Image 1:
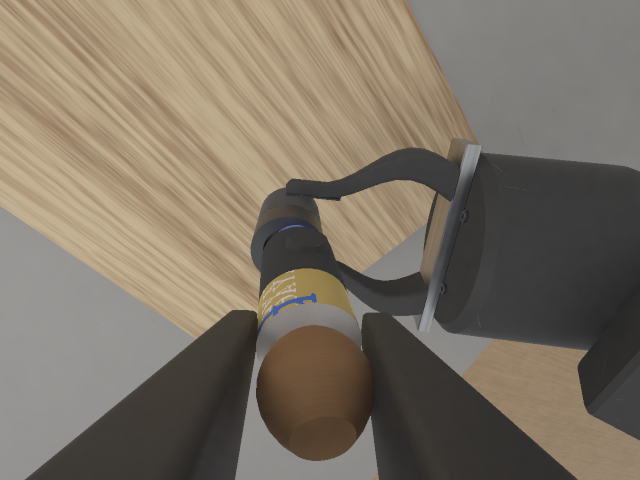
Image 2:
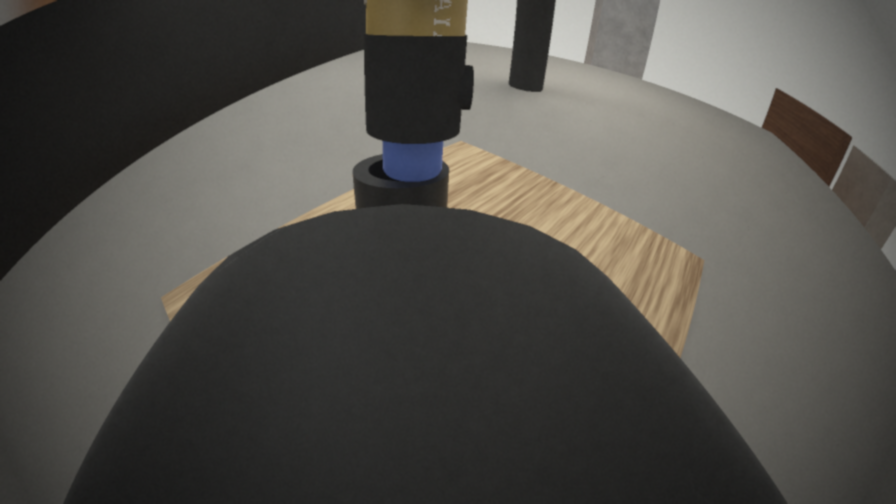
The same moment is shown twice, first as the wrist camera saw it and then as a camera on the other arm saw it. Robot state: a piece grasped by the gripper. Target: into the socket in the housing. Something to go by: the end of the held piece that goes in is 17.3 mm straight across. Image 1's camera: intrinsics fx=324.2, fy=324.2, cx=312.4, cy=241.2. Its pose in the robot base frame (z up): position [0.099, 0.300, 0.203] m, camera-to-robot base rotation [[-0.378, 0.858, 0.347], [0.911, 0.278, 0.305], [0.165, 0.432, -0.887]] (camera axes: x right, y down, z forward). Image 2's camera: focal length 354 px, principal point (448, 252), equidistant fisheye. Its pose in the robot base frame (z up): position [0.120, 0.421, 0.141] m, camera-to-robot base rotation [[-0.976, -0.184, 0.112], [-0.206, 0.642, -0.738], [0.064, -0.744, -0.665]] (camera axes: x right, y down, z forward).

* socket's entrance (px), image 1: (288, 251)
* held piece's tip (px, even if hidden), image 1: (295, 244)
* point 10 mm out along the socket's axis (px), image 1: (287, 264)
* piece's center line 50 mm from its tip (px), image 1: (307, 333)
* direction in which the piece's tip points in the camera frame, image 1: [-0.11, -0.43, 0.90]
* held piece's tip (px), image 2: (412, 168)
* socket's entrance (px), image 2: (400, 167)
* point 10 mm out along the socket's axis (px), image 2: (400, 136)
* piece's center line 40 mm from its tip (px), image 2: (415, 31)
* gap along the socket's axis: 0.07 cm
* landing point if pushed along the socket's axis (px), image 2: (412, 171)
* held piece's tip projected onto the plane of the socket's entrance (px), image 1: (295, 244)

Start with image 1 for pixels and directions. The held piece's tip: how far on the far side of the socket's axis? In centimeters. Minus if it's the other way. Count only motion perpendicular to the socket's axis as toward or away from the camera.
-0.34

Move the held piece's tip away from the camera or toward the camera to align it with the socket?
away

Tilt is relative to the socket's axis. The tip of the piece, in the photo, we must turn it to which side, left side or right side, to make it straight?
right

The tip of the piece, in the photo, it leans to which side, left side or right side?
left

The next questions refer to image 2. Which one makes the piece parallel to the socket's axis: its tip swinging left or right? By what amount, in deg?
0°
